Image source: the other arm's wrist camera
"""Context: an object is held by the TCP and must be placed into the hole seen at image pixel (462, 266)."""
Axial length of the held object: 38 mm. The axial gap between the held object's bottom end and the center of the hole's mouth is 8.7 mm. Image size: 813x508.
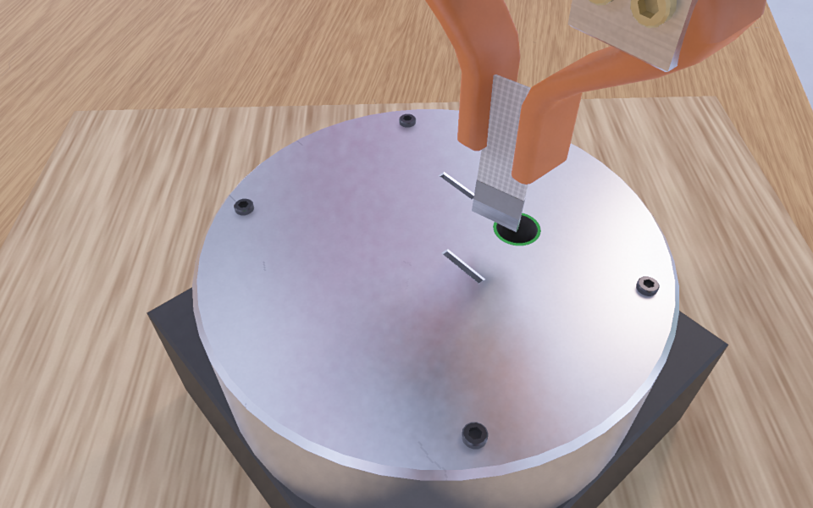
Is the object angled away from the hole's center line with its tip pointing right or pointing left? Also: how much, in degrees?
Left, 2 deg
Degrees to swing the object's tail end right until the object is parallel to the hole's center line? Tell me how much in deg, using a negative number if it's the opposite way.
-2
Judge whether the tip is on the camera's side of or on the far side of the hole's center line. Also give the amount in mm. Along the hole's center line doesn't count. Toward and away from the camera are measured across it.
Far side, 8 mm
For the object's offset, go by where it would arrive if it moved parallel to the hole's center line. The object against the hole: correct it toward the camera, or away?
toward the camera
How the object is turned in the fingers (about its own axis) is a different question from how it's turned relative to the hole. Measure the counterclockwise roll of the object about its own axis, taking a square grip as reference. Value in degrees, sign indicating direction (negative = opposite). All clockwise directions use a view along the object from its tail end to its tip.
16
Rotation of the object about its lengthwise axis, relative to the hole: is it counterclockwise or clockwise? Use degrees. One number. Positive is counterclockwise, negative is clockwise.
16
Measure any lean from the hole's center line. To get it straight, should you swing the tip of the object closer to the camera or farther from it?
closer
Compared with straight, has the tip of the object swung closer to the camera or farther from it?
farther
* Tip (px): (494, 219)
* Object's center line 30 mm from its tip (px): (514, 117)
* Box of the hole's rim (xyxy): [442, 250, 483, 282]
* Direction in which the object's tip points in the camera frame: [-0.03, 0.64, 0.77]
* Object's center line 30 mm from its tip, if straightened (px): (508, 113)
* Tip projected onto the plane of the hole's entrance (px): (491, 245)
